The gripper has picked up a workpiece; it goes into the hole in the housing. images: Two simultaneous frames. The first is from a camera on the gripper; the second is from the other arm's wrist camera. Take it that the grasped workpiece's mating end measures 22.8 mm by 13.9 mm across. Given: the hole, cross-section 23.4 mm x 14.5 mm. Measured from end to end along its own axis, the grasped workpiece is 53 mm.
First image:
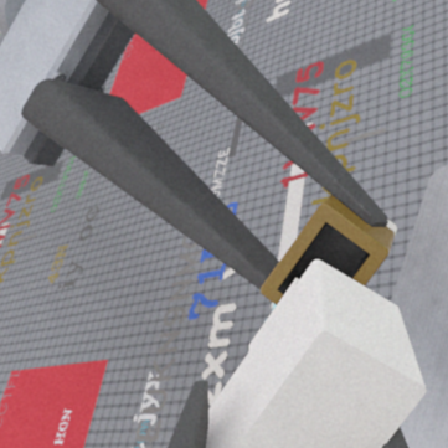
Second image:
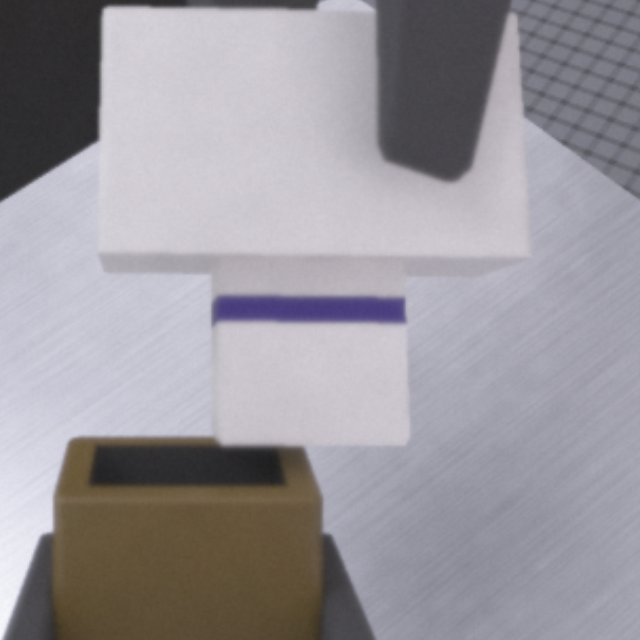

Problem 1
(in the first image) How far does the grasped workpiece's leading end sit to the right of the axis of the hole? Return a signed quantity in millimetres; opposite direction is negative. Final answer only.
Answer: -7.1
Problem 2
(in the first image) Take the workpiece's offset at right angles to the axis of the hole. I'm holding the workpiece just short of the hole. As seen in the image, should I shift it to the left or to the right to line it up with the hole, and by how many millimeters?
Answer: To the right, 7.1 mm
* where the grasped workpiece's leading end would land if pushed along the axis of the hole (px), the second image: (306, 459)
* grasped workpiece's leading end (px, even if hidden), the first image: (295, 322)
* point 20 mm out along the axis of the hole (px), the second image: (186, 304)
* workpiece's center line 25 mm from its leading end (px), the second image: (302, 243)
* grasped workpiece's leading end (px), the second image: (306, 443)
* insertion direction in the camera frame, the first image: [0.19, -0.10, 0.98]
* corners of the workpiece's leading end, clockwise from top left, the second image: (216, 440), (382, 441), (404, 446), (222, 444)
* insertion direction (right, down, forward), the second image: [0.00, 1.00, 0.07]
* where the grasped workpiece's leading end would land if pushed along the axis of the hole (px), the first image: (296, 319)
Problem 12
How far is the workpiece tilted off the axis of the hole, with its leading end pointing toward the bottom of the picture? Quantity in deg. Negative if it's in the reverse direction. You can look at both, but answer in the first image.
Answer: -10
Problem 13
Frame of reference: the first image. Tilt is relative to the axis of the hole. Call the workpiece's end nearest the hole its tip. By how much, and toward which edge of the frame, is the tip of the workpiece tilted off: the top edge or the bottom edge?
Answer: 10° toward the top edge
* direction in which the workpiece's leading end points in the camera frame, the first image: [-0.04, -0.27, 0.96]
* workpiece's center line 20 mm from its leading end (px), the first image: (295, 364)
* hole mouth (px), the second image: (186, 464)
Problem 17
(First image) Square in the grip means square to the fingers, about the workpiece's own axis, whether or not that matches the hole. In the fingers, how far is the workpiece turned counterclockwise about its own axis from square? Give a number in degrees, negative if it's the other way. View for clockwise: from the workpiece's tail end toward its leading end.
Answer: -31
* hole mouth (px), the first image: (322, 272)
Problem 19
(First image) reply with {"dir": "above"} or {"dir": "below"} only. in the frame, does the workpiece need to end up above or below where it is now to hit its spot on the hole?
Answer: {"dir": "above"}
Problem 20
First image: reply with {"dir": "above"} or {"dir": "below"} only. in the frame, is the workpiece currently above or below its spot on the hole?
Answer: {"dir": "below"}
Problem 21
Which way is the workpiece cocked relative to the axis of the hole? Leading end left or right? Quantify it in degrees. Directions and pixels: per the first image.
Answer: 13° left
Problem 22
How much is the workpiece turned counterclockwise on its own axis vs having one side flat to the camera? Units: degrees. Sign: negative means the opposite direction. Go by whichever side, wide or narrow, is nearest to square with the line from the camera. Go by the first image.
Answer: -34
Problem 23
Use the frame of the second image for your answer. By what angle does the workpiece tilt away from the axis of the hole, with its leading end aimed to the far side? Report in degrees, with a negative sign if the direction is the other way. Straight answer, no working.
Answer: -16
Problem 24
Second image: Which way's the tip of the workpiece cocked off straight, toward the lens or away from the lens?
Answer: Toward
